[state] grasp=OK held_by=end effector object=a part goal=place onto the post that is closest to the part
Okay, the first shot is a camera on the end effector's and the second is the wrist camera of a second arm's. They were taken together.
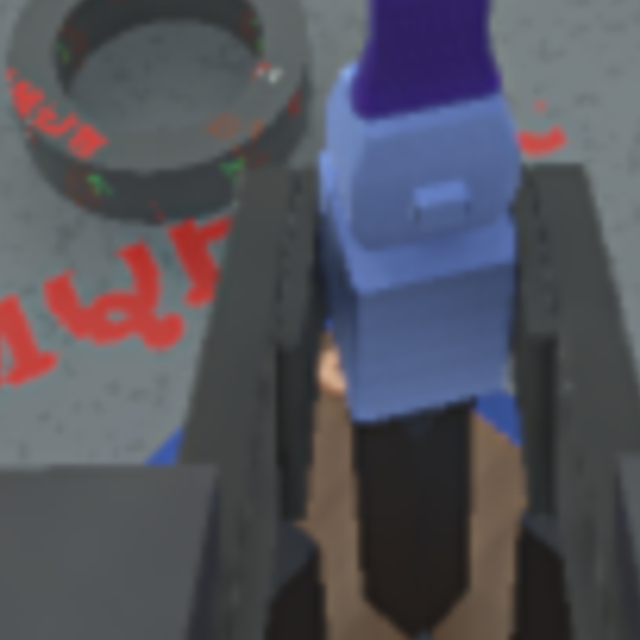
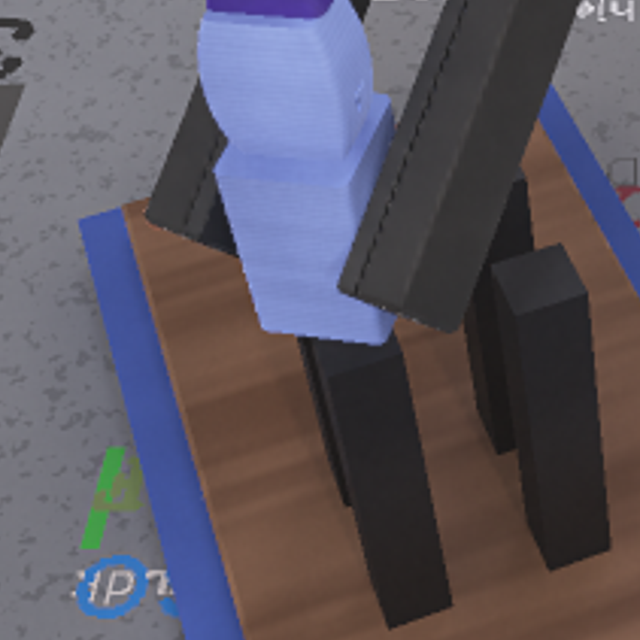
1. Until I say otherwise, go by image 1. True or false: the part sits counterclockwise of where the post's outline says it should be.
False.

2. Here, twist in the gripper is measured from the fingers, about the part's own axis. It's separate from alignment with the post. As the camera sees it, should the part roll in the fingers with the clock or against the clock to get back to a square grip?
with the clock

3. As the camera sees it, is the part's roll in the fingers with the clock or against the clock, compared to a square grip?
against the clock

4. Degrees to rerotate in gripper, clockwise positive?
+14°

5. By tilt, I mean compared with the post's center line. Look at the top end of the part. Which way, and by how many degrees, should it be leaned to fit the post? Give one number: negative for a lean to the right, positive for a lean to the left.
+2°

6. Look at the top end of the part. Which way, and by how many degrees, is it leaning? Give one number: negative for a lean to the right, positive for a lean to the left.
-2°
